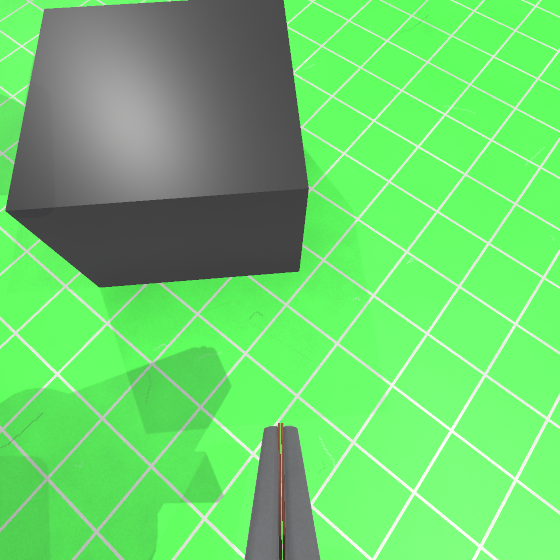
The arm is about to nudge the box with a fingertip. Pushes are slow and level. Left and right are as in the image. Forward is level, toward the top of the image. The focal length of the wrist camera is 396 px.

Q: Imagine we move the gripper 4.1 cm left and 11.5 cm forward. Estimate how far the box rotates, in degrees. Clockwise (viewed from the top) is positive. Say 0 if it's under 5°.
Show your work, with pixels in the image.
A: The push goes from (280, 438) to (182, 144).
In the image, it goes mostly up.
The center of mass is at (183, 152). Projected to the push's height, it's at (180, 142).
The push's line passes through the center of mass.
Pushing up, through the center of mass, slides it with almost no turn.
Answer: 0

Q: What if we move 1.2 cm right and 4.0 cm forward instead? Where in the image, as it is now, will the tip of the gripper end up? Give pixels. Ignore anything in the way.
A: (314, 317)

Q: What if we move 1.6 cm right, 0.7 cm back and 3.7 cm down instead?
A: (320, 457)

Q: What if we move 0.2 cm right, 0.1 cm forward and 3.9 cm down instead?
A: (285, 435)

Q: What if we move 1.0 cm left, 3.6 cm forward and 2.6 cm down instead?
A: (255, 343)

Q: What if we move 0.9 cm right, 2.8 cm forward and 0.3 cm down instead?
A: (306, 352)

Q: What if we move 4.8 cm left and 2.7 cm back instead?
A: (118, 535)

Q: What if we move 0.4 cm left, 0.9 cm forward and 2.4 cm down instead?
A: (270, 411)
